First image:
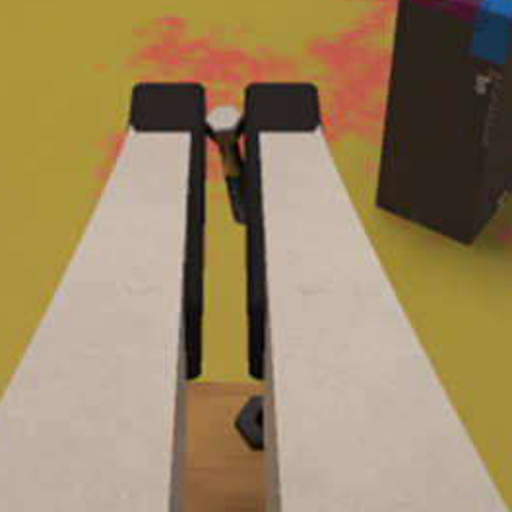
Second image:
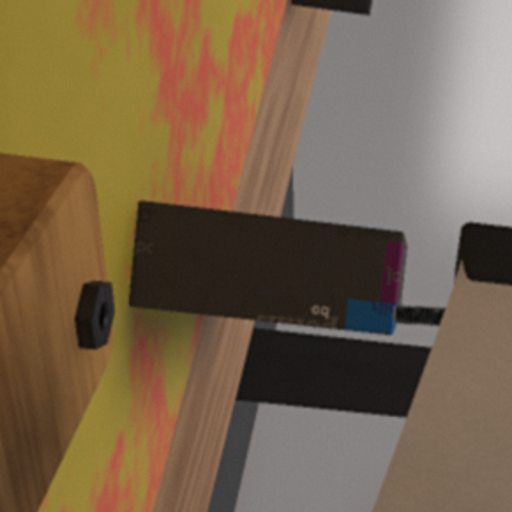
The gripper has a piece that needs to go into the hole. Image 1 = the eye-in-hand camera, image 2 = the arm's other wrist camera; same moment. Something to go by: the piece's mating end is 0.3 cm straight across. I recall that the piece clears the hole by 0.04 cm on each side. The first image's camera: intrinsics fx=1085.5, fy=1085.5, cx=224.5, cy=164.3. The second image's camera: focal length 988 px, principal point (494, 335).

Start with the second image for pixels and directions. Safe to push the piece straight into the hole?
No. Tilt the piece's back end 3° toward the bottom of the picture and 10° further from the camera, pivoting on its tip. Move the piece 5 mm toward the bottom of the picture and 1 mm further from the camera. Then guide it straight in.
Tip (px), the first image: (243, 218)
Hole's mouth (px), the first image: (267, 418)
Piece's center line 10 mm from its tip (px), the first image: (233, 168)
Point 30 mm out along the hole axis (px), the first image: (272, 288)
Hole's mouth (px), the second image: (103, 315)
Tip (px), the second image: (395, 314)
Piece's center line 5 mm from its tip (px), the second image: (429, 316)
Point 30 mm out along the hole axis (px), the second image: (313, 338)
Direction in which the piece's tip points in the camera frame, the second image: [-0.99, -0.06, 0.09]
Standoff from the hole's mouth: 42 mm
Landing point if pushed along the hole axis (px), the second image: (106, 281)
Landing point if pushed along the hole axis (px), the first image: (240, 406)
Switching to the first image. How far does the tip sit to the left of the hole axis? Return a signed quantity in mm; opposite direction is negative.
4
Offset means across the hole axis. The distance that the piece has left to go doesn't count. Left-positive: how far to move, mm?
-4 mm
